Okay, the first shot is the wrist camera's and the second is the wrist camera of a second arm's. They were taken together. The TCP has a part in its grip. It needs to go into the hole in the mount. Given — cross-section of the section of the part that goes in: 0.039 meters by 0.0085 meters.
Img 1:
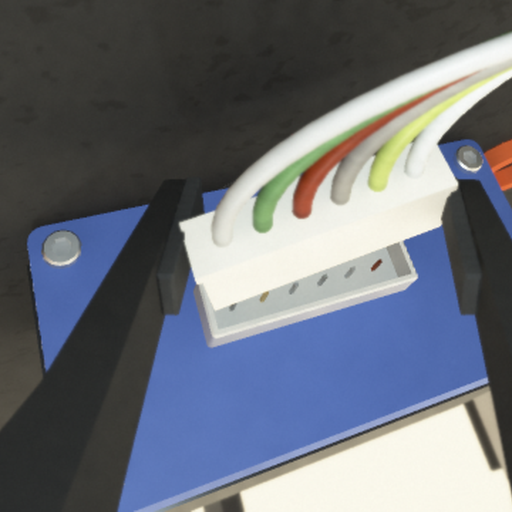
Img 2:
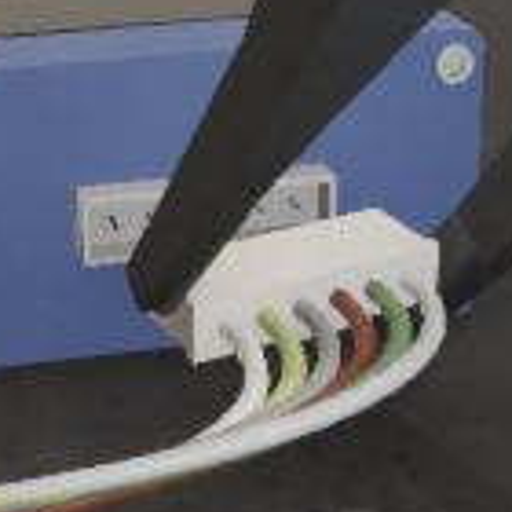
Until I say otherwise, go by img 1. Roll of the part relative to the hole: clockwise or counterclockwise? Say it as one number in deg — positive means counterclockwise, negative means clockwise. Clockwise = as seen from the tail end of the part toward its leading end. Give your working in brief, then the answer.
Across its leading end, its midline runs from (207, 286) to (429, 205)
Matched to the hole, that would run from (207, 285) to (430, 205)
So it's rolled about 1° counterclockwise
So: 1
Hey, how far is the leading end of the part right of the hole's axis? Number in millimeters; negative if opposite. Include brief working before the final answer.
Leading end at (322, 244), hole at (313, 277)
Gap along the axis ≈ 19.0 mm
Pushed straight in, it lands at (295, 283)
Its miss has a component of 18.1 px left
Scale that way ≈ 5.22 px/mm
Offset = 18.1 / 5.22 = 3.5 mm
So: -3.5
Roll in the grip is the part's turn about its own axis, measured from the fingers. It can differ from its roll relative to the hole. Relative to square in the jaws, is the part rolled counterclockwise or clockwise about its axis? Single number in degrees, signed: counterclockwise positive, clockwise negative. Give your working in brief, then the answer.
Across its leading end, its midline runs from (207, 286) to (429, 205)
Square in the fingers, that would run from (204, 244) to (440, 244)
So it's rolled about 21° counterclockwise
So: 21
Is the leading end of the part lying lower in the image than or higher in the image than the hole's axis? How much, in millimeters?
Lower, 1.5 mm
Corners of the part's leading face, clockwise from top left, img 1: (201, 262), (419, 184), (440, 226), (215, 311)
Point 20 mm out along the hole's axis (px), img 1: (344, 235)
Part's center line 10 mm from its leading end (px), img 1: (321, 218)
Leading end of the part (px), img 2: (264, 259)
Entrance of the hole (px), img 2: (210, 221)
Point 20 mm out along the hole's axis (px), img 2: (241, 265)
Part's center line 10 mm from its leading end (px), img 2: (299, 286)
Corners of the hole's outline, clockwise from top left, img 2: (86, 207), (329, 182), (329, 234), (89, 260)
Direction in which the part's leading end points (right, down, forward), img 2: [-0.45, -0.40, 0.80]
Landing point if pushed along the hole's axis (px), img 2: (233, 217)
